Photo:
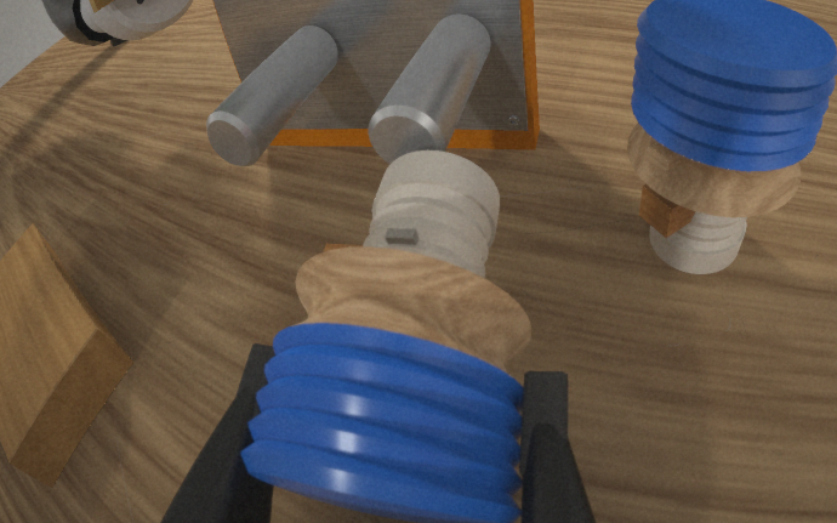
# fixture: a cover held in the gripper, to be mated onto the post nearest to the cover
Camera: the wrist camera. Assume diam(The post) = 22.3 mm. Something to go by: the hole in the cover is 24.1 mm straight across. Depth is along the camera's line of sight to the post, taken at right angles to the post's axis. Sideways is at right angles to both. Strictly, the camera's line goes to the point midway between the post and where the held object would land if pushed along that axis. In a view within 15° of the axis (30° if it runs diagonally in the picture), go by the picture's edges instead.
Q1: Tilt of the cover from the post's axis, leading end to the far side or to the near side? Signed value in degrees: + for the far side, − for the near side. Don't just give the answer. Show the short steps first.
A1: Leading end at [440, 195]
50 mm back along its center line: [401, 366]
If it were straight, that would be at [385, 359]
The difference has a component of 1.8 px to the far side
At about 1.78 px/mm, that's 1.8 / 1.78 = 1.0 mm
Its tail end leans asin(1.0 / 50) = 1° that way, so its leading end points to the near side
Final answer: -1

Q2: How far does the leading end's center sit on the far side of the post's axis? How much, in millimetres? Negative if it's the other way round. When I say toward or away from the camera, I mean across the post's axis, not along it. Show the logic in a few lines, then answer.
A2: Leading end at [440, 195], post at [403, 144]
Gap along the axis ≈ 3.8 mm
Pushed straight on, it lands at [444, 185]
Its miss has a component of 20.7 px to the far side
Scale that way ≈ 2.63 px/mm
Offset = 20.7 / 2.63 = 7.9 mm
Final answer: 7.9

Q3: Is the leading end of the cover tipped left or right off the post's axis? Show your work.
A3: Leading end at [440, 195]
50 mm back along its center line: [401, 366]
If it were straight, that would be at [385, 359]
The difference has a component of 17.2 px right
At about 4.72 px/mm, that's 17.2 / 4.72 = 3.6 mm
Its tail end leans asin(3.6 / 50) = 4° that way, so its leading end points left
Final answer: Left

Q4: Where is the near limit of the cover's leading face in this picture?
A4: [460, 155]

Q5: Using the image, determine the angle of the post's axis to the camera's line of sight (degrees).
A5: 43

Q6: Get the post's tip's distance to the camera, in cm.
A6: 12.9 cm

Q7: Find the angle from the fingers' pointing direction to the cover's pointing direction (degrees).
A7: 0

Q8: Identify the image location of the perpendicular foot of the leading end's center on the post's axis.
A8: [398, 153]
